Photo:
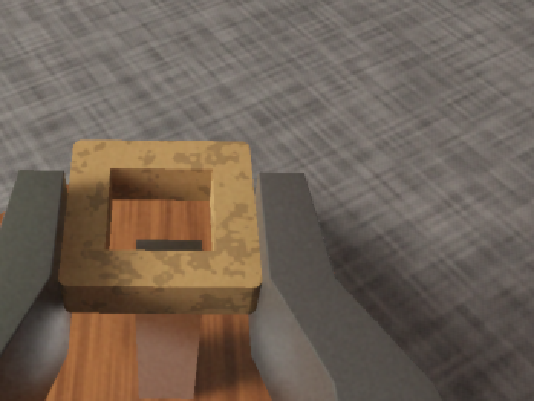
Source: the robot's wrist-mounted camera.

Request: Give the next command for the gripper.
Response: It's lined up and straight, so slide it straight on.

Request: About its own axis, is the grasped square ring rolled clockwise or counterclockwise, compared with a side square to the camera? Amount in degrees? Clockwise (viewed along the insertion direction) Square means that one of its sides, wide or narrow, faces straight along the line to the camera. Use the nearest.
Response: 0°
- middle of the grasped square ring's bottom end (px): (160, 238)
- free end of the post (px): (169, 266)
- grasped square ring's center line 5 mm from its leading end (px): (160, 217)
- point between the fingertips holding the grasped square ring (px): (160, 218)
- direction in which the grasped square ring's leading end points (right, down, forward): [-0.01, 0.59, 0.81]
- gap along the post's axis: 8 mm
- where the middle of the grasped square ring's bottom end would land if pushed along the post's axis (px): (160, 269)
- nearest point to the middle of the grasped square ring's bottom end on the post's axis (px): (169, 235)
